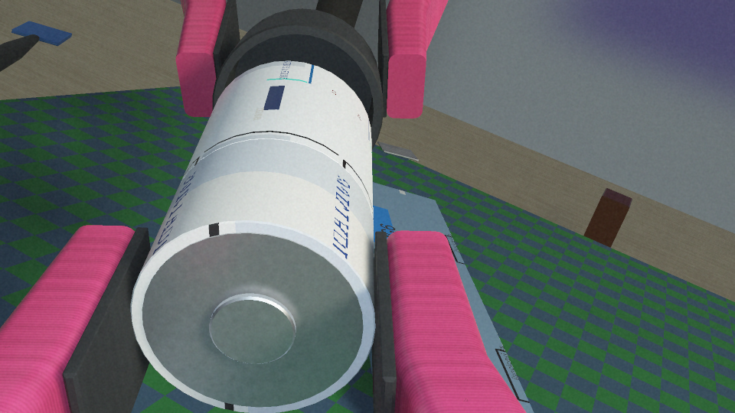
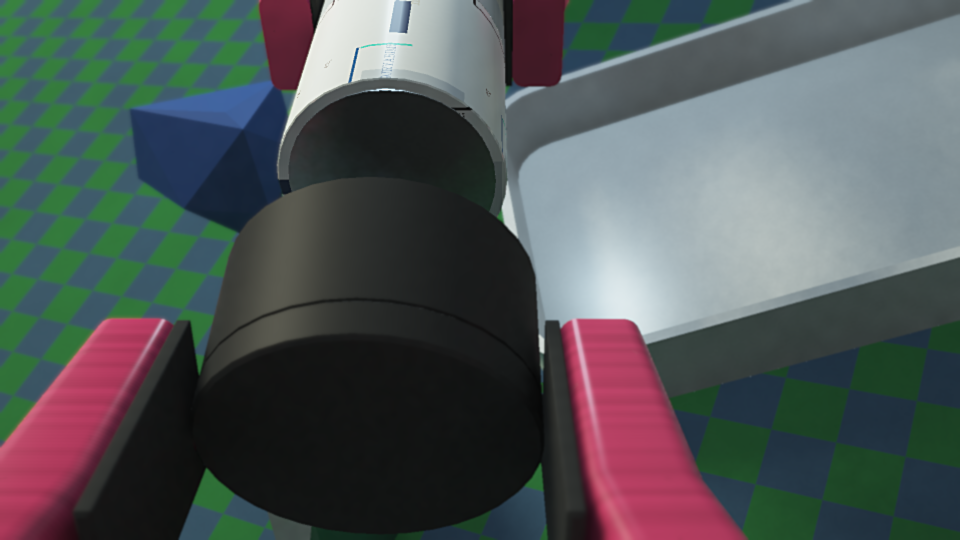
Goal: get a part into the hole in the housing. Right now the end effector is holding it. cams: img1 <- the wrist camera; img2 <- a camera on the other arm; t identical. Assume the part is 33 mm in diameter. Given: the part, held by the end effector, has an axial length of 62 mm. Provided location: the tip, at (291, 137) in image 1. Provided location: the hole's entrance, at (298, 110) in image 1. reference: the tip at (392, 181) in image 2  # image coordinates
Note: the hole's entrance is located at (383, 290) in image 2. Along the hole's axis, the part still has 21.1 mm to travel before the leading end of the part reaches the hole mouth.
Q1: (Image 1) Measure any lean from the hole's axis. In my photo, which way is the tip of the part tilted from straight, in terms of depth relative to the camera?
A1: Toward the camera
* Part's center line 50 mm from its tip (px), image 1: (262, 279)
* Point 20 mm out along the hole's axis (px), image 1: (291, 136)
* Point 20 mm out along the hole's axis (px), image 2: (392, 187)
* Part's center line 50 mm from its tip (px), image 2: (413, 27)
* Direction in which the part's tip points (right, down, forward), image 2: [-0.01, 0.63, -0.77]
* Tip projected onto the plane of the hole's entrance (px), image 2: (382, 290)
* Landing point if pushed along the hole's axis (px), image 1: (298, 110)
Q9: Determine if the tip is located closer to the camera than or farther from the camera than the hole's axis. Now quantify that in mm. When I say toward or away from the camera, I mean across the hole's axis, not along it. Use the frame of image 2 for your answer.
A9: 0.0 mm
